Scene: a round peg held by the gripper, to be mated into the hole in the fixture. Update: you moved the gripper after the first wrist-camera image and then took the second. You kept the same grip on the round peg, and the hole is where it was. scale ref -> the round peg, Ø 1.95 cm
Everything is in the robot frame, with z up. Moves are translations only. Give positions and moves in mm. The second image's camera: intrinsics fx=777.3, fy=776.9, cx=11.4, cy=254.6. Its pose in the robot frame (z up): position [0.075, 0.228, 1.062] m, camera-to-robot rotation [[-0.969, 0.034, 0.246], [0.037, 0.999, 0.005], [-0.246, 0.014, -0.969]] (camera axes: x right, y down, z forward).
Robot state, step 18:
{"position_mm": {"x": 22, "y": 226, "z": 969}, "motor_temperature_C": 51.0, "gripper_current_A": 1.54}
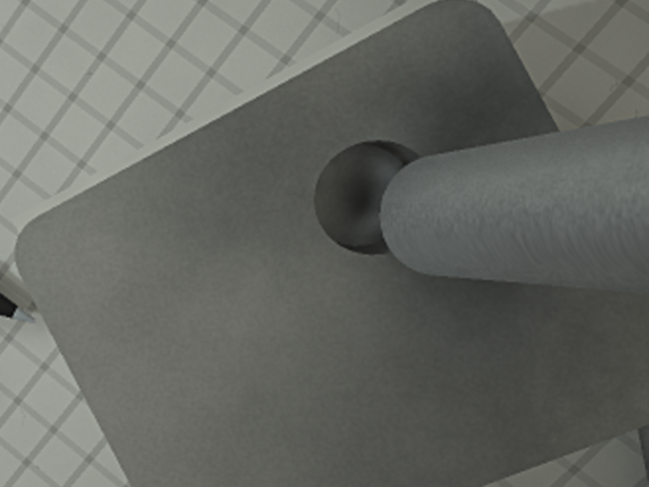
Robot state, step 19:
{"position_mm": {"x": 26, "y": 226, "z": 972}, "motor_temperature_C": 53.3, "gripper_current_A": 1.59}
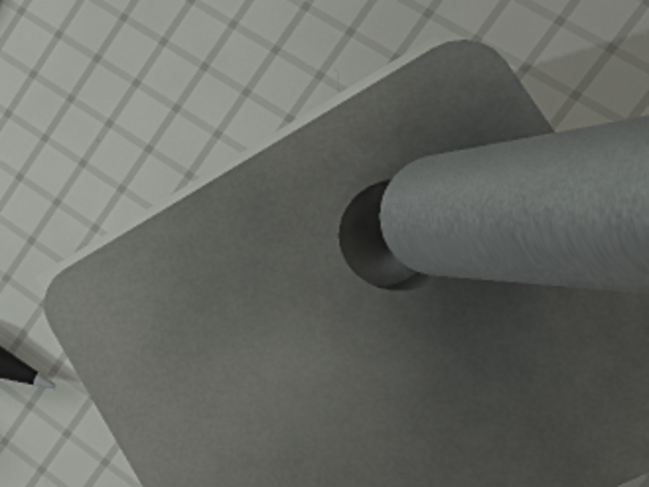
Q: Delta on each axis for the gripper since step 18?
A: {"x": 4, "y": 0, "z": 3}

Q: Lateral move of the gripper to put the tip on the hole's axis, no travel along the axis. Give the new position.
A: {"x": 30, "y": 229, "z": 972}

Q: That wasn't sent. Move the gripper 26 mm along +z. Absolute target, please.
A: {"x": 26, "y": 226, "z": 998}
